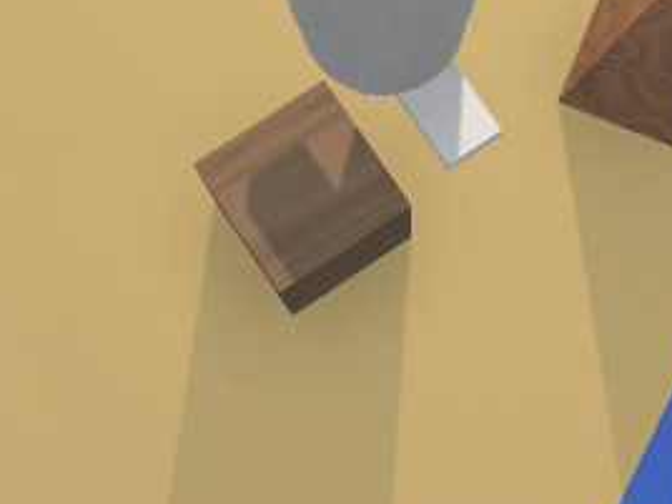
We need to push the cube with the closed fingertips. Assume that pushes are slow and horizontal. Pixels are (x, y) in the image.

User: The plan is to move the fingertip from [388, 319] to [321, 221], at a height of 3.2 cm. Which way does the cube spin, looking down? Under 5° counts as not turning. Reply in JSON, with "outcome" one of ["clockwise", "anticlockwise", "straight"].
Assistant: {"outcome": "straight"}
